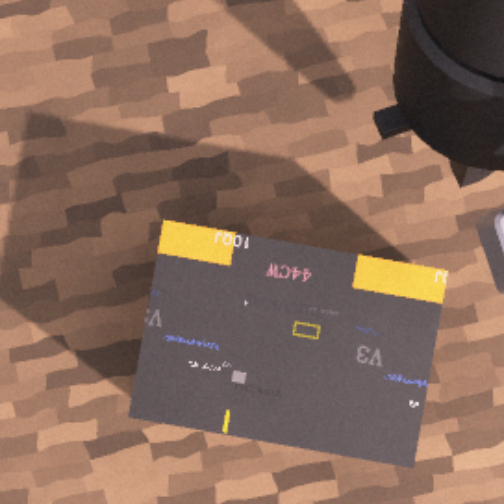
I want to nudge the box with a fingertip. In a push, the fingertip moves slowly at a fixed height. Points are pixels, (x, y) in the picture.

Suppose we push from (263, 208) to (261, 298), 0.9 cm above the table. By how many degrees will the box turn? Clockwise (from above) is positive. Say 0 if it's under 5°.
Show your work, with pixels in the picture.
In the picture, it goes mostly down.
The center of mass is at (283, 340).
The push's line passes left of the center of mass.
Pushing down, left of the center of mass, turns it counterclockwise.
Answer: -10
